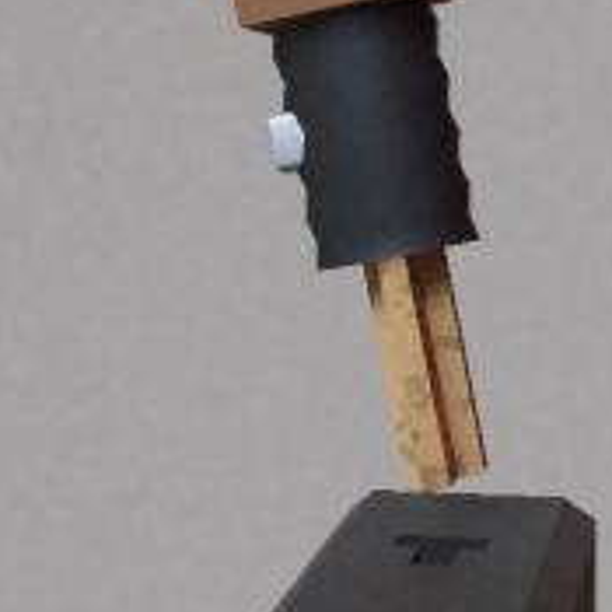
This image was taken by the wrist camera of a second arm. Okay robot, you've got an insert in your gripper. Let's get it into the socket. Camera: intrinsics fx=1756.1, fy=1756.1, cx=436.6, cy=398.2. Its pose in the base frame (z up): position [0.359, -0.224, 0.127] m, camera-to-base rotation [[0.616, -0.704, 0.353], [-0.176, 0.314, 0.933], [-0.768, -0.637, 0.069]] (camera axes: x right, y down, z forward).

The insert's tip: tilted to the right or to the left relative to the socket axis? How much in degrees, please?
11° right
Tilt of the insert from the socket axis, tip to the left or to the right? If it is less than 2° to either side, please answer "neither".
right
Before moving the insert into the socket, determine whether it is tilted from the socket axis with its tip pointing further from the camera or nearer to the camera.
nearer
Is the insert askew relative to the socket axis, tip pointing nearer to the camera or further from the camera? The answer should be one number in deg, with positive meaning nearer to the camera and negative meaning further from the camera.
6
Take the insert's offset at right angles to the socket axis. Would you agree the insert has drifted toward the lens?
No
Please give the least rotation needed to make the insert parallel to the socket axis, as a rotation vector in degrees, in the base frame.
[9, 8, -3]
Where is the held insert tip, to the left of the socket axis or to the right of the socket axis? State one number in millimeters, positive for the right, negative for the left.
0.4
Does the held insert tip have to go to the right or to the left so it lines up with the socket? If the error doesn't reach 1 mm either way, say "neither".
neither
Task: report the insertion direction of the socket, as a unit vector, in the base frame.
[-0.61, 0.51, -0.61]
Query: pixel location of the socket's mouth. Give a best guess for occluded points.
(437, 550)
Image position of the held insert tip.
(443, 482)
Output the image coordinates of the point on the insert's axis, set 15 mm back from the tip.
(391, 220)
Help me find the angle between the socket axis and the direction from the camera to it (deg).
73
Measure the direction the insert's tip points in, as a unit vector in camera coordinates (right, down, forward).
[0.19, 0.98, 0.10]
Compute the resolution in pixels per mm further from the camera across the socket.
5.5
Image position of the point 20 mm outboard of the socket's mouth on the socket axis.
(436, 184)
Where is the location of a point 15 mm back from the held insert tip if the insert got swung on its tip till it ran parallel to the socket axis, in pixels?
(442, 216)
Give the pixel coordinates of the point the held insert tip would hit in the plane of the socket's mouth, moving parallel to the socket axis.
(443, 531)
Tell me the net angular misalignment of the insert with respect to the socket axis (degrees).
13
